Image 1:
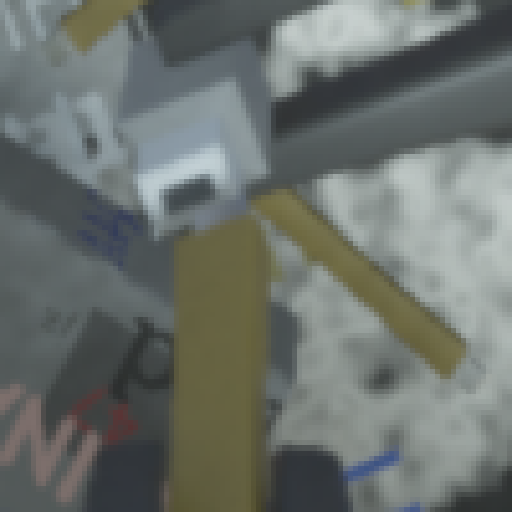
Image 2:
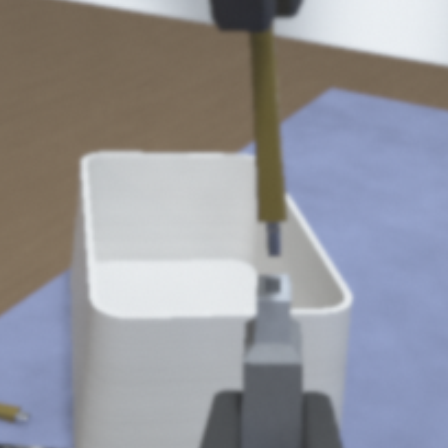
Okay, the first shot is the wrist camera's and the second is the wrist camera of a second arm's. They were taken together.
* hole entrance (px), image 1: (187, 193)
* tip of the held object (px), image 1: (223, 214)
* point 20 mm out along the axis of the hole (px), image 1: (172, 343)
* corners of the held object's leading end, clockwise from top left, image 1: (192, 212), (244, 193), (253, 216), (201, 236)
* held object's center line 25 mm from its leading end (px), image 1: (219, 453)
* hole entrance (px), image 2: (273, 284)
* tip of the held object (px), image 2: (274, 250)
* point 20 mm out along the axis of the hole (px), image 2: (274, 127)
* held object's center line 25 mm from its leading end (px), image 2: (262, 49)
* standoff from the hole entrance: 5.6 mm
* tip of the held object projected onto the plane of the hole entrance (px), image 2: (274, 296)
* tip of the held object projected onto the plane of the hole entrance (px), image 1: (225, 177)
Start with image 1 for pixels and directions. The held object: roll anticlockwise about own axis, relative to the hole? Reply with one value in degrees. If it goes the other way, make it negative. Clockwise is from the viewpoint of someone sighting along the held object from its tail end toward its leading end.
0
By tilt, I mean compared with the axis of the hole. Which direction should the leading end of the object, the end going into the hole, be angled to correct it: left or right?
right
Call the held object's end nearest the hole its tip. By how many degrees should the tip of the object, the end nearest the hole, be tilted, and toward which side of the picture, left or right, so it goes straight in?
2° to the right
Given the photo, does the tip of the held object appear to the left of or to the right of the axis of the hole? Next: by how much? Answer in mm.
right, 2.6 mm
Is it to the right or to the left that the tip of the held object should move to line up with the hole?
left
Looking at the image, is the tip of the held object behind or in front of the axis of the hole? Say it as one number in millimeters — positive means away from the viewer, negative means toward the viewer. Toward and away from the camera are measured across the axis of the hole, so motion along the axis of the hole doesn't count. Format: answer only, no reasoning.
-1.4
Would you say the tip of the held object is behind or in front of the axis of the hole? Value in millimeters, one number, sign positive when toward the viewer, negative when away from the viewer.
+1.4
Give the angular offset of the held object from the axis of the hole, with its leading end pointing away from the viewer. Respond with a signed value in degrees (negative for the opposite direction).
-4
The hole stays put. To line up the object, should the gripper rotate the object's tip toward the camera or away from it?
Rotate the tip 4° away from the camera.
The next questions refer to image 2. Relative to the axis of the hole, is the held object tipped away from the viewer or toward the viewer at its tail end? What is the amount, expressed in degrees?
0 deg
